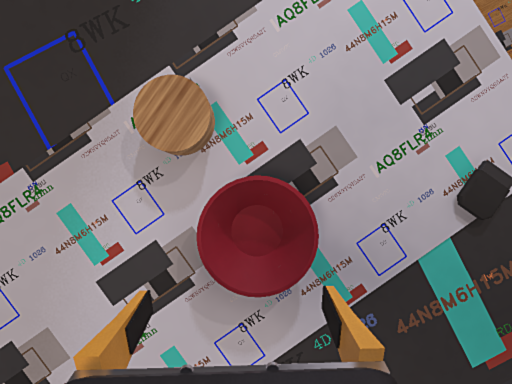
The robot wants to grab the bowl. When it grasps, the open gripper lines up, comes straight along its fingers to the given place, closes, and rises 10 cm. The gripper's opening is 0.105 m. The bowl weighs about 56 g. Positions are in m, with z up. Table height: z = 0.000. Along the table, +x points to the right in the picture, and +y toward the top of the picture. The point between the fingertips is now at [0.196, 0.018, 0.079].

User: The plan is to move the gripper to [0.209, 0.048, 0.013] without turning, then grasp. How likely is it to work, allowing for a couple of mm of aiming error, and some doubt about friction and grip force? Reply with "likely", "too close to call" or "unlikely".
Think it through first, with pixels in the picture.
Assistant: Open fingertips: [197, 233] and [316, 231]
Their height above the table: 0.013 m
Way in: clear.
The fingers overlap it by 0.021 m from their tips.
Width at the pads: 0.096 m
Once gripped, the pads press on it head-on.
Weight: about 56 g
Center of mass: [257, 232]
The pads can hold that.
Answer: likely

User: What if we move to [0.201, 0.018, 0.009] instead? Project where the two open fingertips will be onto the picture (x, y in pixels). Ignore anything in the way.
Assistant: [188, 265] and [305, 262]

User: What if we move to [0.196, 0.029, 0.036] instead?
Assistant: [173, 262] and [306, 259]

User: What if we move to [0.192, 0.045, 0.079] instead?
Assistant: [145, 257] and [316, 253]

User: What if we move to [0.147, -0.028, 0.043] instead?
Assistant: [106, 341] and [245, 337]

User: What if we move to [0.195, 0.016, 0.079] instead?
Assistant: [150, 305] and [320, 300]

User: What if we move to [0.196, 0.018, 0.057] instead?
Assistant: [164, 287] and [313, 283]

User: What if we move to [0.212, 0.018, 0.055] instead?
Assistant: [188, 285] and [335, 282]

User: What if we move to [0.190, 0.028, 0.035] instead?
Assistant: [166, 264] and [299, 261]
